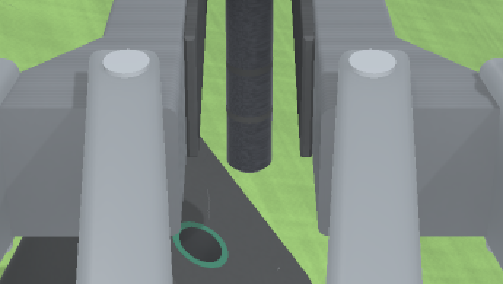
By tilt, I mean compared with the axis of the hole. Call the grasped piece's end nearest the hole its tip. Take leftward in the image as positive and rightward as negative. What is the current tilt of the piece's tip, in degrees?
-26°

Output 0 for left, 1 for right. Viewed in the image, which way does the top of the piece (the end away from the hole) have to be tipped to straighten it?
1

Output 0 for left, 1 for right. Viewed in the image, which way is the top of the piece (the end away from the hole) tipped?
0

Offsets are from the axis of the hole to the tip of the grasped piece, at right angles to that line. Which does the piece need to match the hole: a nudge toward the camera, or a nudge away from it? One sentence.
It needs a nudge toward the camera.

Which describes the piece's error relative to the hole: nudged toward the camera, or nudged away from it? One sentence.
It's nudged away from the camera.

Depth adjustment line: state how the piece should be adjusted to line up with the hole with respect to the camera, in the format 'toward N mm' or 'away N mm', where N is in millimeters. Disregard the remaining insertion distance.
toward 2.1 mm
